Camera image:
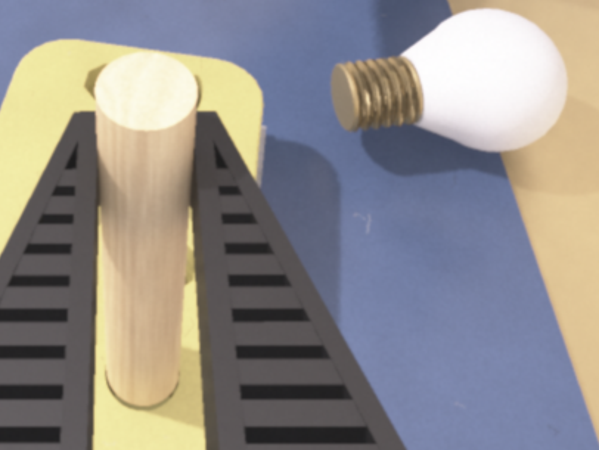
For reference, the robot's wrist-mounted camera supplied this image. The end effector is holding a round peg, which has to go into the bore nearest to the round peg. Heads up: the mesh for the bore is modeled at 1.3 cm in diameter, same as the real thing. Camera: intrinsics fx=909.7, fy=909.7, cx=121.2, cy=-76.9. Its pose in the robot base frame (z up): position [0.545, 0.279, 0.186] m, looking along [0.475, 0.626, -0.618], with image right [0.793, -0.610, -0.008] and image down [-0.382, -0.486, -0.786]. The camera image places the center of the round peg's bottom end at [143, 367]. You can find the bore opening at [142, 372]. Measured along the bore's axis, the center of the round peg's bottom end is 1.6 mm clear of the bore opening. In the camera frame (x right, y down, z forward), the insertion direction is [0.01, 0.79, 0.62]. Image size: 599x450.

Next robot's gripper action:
It's lined up and straight, so push it straight in.
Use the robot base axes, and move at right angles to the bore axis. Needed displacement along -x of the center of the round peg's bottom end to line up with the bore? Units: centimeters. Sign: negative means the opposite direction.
0.01
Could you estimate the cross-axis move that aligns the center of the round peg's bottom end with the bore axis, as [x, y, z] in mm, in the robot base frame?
[-0.1, 0.1, 0.0]
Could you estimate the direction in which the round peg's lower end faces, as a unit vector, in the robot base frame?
[0.00, 0.00, -1.00]
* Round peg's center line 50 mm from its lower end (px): [144, 194]
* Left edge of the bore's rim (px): [105, 371]
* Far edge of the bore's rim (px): [142, 335]
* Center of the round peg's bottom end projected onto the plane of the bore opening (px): [142, 372]
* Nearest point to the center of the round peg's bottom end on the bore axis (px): [142, 367]
